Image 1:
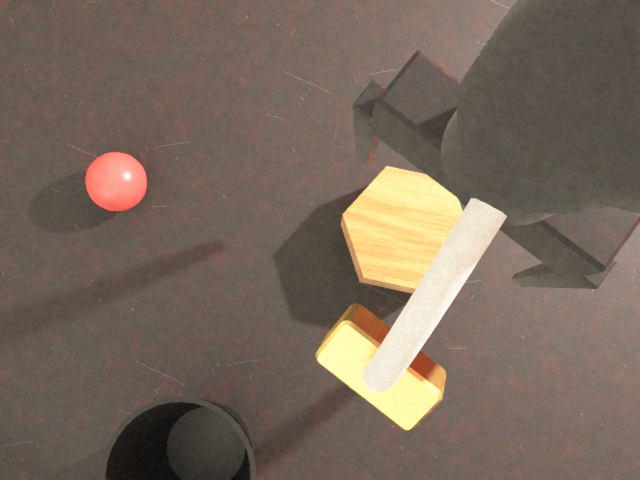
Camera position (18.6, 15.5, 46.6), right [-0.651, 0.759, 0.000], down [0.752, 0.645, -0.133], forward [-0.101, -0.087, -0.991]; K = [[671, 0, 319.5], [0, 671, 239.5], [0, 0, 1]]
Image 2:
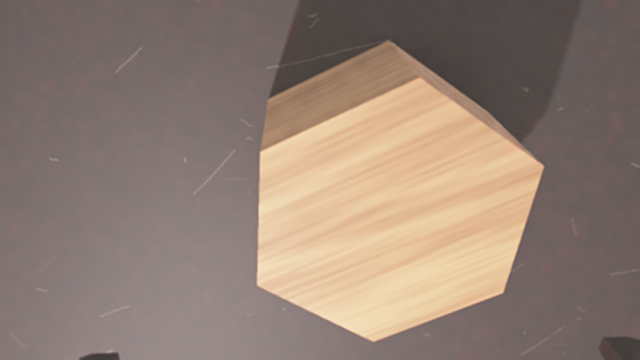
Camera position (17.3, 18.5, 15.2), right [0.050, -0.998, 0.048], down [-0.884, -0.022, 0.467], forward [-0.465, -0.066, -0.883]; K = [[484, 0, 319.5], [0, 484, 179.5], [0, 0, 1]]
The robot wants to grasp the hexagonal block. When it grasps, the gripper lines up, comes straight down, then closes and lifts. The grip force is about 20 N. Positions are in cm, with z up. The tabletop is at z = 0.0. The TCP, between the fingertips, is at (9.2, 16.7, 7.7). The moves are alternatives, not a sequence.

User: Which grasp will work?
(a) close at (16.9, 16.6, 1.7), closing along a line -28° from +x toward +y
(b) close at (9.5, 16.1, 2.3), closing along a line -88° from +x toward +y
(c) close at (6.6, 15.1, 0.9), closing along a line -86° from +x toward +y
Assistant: (b)

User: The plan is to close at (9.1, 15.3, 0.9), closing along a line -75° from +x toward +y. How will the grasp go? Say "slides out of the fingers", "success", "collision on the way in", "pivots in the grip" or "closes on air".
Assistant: success

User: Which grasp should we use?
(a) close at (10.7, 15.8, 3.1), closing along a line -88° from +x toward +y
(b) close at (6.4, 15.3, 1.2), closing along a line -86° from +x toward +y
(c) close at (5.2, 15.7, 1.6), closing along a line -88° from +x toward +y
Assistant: (a)

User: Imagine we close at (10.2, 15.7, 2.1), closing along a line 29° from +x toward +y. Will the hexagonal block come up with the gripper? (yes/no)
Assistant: yes

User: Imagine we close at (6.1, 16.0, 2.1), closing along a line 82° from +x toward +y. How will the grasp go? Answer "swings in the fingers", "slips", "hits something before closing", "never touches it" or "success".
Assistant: slips

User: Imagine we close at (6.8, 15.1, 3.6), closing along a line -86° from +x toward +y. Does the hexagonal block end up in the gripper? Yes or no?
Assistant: No
